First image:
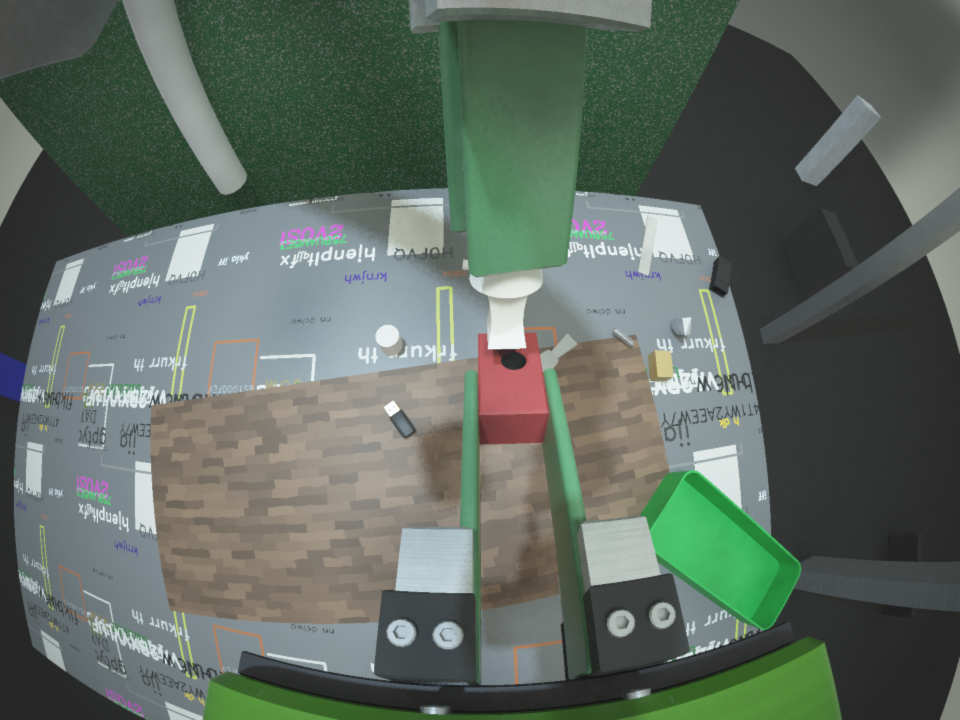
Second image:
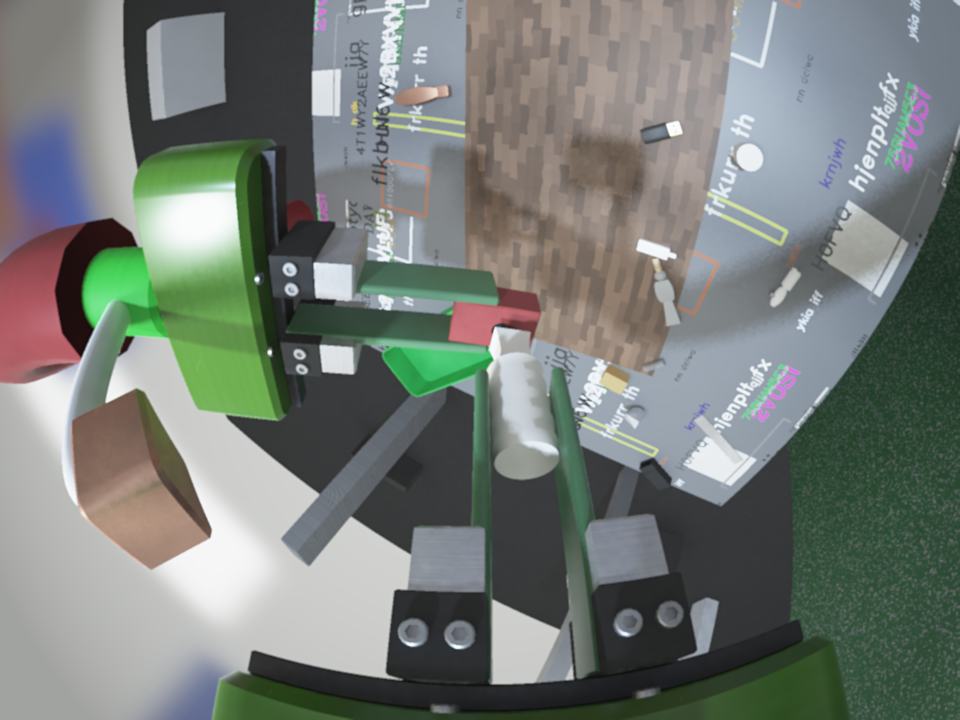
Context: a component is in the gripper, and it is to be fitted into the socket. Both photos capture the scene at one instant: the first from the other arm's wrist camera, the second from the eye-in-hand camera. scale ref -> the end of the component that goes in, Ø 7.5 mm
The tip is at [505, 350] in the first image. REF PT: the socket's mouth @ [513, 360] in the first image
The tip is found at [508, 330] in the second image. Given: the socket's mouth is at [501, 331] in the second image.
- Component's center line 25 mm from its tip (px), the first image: [506, 281]
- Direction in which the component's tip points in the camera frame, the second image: [-0.03, -0.64, 0.77]
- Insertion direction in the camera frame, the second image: [0.00, -0.64, 0.77]
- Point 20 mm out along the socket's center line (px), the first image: [516, 309]
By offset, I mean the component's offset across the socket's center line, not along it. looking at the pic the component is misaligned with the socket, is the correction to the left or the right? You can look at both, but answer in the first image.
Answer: to the right
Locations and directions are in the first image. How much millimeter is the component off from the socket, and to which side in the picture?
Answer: 2.7 mm to the left
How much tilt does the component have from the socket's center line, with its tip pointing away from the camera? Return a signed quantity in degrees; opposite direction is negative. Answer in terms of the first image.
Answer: -2
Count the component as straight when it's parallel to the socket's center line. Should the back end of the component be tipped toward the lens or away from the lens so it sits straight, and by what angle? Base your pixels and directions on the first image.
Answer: Toward the lens, 2°
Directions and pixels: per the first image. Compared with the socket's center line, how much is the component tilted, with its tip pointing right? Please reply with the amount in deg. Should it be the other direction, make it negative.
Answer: 1
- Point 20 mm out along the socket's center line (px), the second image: [503, 363]
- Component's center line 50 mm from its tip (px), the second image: [522, 427]
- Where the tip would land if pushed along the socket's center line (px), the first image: [505, 356]
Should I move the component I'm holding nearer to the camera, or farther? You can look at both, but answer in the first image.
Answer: I should move it nearer.
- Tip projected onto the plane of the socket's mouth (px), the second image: [507, 327]
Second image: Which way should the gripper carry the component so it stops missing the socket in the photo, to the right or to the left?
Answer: It should carry it to the left.
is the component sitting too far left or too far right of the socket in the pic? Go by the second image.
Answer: too far right
